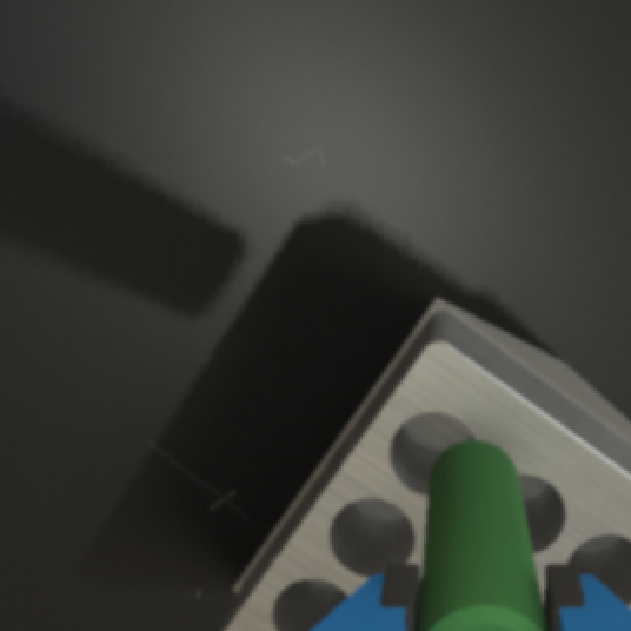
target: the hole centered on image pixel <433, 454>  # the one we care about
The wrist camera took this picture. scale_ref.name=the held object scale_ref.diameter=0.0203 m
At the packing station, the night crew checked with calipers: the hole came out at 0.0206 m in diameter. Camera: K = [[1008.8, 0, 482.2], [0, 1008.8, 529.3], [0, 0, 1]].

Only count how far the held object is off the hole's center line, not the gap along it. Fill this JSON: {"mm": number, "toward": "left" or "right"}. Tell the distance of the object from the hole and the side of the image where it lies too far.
{"mm": 9.4, "toward": "right"}
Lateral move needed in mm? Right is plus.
-9.4 mm
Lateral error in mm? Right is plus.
9.4 mm
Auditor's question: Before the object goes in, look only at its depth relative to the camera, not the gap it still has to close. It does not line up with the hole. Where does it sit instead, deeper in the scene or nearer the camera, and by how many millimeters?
Deeper in the scene, 3.3 mm
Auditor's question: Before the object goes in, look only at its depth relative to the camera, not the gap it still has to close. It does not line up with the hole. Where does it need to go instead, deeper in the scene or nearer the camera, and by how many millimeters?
Nearer the camera, 3.3 mm
